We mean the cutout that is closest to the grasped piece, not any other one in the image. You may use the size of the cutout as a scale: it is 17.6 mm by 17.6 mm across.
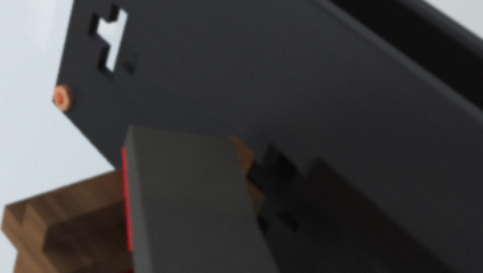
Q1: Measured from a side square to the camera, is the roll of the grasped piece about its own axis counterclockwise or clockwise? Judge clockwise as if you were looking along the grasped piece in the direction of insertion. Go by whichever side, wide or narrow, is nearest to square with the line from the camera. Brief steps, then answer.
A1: Across its tip, its midline runs from (201, 151) to (260, 208)
Square to the camera, that would run from (214, 136) to (245, 221)
So it's rolled about 36° counterclockwise
Final answer: counterclockwise
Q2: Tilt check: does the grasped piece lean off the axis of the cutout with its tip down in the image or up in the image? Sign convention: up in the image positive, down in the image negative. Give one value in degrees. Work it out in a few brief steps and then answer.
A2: Tip at (229, 178)
30 mm back along its center line: (103, 224)
If it were straight, that would be at (103, 224)
The difference has a component of 0.2 px up in the image
At about 5.82 px/mm, that's 0.2 / 5.82 = 0.0 mm
Its rear end leans asin(0.0 / 30) = 0° that way
Final answer: 0
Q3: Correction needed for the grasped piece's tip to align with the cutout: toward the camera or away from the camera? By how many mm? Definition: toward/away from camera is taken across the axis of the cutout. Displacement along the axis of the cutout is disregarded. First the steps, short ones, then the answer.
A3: Tip at (229, 178), cutout at (269, 191)
Gap along the axis ≈ 6.3 mm
Pushed straight in, it lands at (253, 170)
Its miss has a component of 7.1 px away from the camera
Scale that way ≈ 3.65 px/mm
Offset = 7.1 / 3.65 = 1.9 mm
Final answer: toward, 1.9 mm
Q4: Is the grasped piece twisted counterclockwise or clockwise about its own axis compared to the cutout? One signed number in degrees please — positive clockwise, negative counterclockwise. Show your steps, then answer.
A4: Across its tip, its midline runs from (201, 151) to (260, 208)
Matched to the cutout, that would run from (201, 151) to (260, 208)
So it's rolled about 0°
Final answer: 0
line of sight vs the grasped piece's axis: 49°
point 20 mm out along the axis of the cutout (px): (190, 221)
